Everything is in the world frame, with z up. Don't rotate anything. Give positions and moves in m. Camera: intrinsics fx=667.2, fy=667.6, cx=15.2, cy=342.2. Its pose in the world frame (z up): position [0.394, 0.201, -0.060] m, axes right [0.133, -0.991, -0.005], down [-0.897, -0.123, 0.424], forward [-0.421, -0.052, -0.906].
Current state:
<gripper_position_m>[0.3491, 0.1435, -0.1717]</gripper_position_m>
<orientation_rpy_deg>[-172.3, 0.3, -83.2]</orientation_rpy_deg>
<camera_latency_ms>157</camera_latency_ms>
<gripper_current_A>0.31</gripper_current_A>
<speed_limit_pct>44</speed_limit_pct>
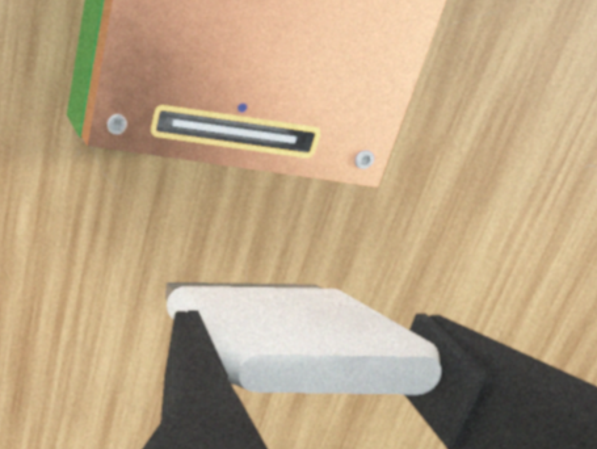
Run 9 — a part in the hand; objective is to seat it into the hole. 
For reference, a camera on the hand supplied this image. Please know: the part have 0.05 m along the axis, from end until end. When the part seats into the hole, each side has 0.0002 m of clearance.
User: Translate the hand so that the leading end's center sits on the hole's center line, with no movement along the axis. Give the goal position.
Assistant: [0.3827, 0.1515, -0.1717]
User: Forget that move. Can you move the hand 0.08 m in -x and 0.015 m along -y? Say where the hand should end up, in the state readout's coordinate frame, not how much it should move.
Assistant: [0.2691, 0.1285, -0.1717]
